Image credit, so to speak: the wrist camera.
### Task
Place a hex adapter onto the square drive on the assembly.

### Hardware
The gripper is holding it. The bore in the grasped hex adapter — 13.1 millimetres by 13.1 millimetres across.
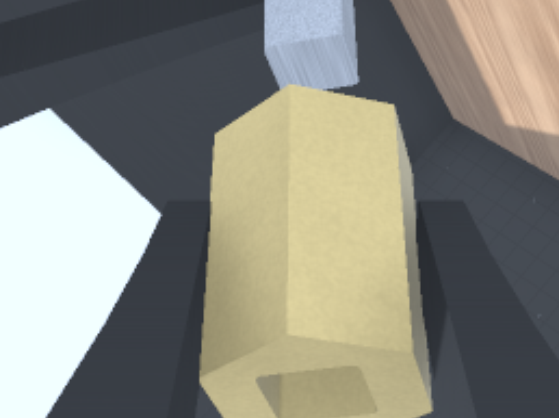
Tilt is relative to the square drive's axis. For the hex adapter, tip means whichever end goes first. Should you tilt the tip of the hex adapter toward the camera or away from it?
toward

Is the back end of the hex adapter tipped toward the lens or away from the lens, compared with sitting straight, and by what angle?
Toward the lens, 5°
